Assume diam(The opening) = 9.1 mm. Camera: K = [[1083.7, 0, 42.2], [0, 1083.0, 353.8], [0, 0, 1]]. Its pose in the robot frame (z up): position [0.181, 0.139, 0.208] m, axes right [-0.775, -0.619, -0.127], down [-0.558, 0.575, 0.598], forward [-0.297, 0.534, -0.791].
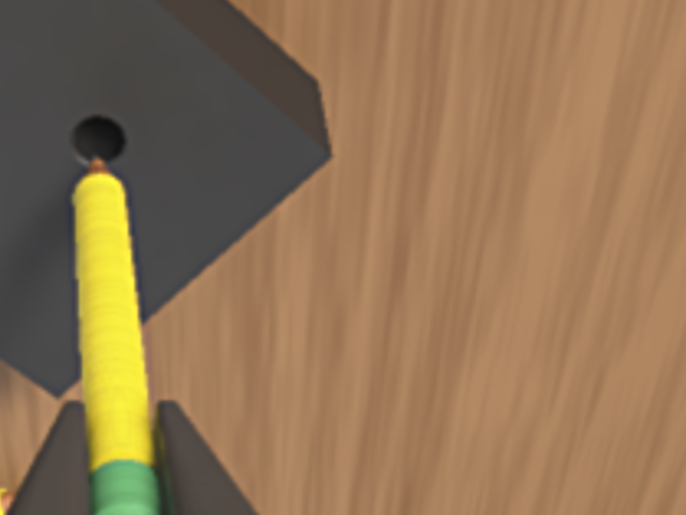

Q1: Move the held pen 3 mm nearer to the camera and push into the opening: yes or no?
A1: No. Swing the held pen's rear end 7° to the left, pivoting on its leading end. Then make that move, and push it straight in.
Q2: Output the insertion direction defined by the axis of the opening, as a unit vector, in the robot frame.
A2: [0.00, 0.00, -1.00]
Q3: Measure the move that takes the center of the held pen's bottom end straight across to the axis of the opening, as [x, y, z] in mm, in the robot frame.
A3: [1.4, -2.3, 0.0]
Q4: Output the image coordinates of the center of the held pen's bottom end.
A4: (95, 156)
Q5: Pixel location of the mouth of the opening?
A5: (98, 142)
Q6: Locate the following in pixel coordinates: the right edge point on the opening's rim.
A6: (123, 147)
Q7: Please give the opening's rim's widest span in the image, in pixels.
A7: 51 px
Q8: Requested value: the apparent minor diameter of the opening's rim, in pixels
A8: 47 px
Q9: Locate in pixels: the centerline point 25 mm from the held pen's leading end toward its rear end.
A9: (101, 229)
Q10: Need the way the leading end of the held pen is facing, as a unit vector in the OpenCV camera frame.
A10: [0.00, -0.61, 0.79]
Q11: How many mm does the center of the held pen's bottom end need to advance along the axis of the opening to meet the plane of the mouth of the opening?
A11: 0 mm
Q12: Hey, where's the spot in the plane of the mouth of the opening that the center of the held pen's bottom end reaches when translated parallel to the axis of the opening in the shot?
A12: (95, 156)
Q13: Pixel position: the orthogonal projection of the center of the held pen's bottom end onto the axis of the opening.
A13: (98, 142)
